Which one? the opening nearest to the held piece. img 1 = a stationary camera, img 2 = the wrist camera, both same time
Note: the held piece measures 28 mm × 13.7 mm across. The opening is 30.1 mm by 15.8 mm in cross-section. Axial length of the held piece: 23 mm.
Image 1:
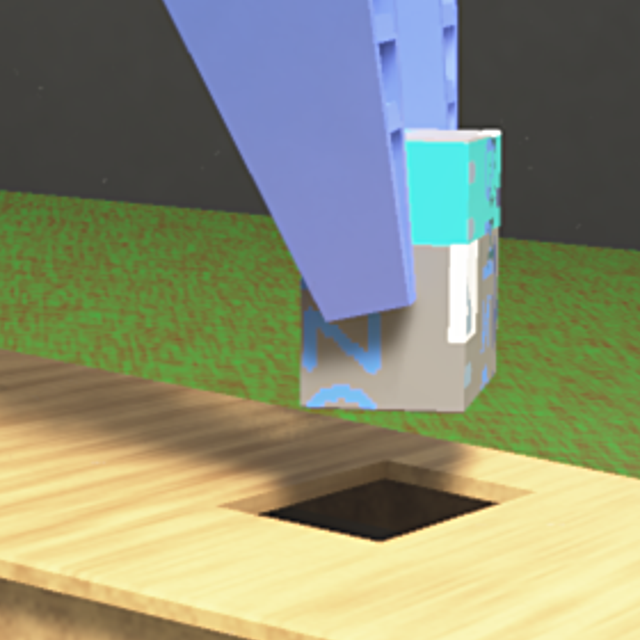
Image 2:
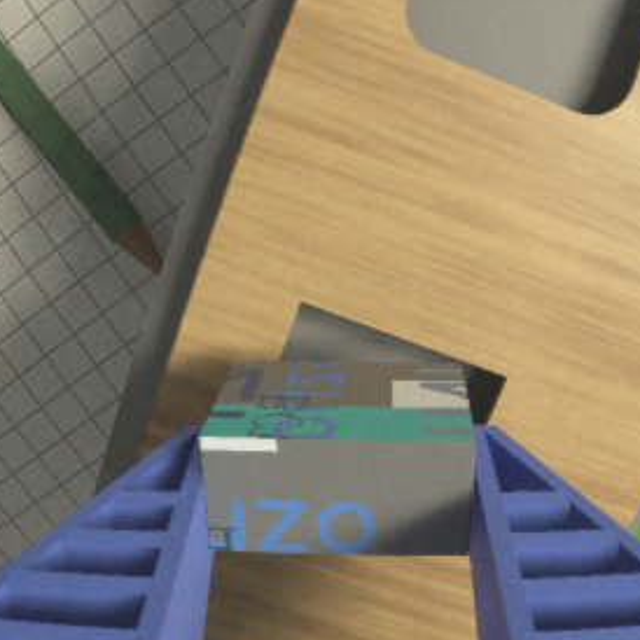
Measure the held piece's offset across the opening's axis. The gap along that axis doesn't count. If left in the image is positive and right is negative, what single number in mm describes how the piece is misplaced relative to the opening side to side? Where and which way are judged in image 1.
-0.7 mm

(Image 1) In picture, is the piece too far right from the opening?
Yes

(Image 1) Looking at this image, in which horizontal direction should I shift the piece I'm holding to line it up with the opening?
To the left.

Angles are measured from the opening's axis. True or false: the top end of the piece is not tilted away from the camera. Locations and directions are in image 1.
False

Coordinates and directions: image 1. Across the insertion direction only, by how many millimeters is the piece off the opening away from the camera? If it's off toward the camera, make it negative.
+4.8 mm

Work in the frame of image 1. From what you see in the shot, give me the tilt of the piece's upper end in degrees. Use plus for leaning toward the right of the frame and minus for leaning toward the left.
-5.1°

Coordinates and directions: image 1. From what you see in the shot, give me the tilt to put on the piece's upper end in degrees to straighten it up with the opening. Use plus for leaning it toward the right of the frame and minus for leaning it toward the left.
5.1°

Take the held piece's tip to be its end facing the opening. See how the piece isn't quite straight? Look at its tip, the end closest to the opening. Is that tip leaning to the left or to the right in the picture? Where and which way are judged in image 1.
Right
